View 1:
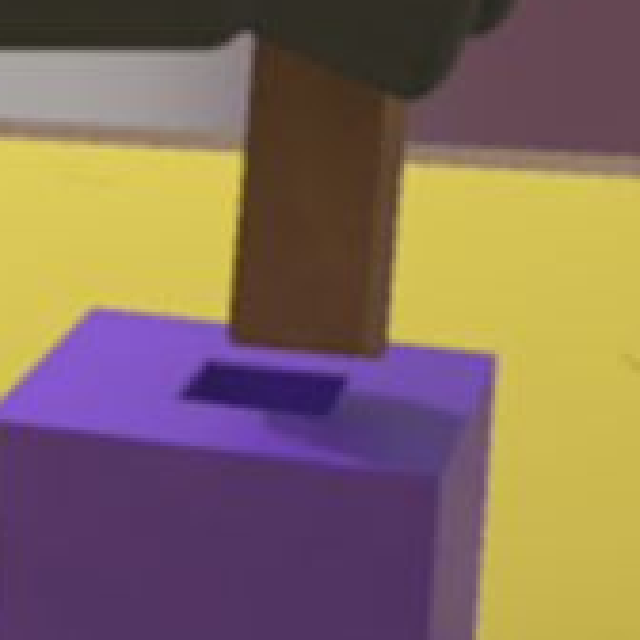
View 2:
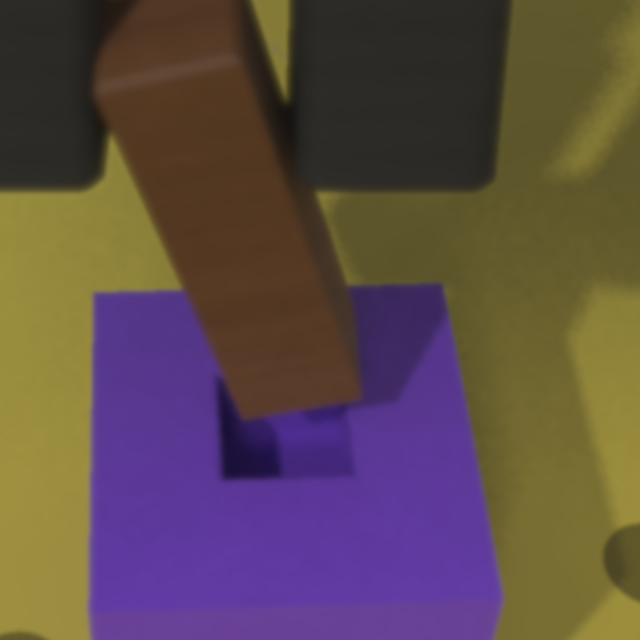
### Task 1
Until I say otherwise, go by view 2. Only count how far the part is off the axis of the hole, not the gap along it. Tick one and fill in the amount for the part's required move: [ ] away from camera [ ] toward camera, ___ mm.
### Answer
Toward camera, 2.6 mm
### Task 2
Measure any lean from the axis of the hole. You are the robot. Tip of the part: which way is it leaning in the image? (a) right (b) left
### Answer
a
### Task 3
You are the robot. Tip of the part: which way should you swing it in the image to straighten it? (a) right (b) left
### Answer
b
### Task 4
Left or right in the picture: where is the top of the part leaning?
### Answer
Left
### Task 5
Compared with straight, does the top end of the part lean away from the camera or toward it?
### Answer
toward
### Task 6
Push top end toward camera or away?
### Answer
away
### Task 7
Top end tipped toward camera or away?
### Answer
toward
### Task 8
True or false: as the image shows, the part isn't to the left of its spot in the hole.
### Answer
True
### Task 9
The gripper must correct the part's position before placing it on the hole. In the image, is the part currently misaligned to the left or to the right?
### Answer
To the right
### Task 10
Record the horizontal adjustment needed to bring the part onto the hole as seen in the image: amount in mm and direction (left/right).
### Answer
0.7 mm left
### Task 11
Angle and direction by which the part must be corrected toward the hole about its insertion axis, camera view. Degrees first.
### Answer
2.0° counterclockwise
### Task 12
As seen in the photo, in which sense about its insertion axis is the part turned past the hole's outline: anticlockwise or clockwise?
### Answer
clockwise
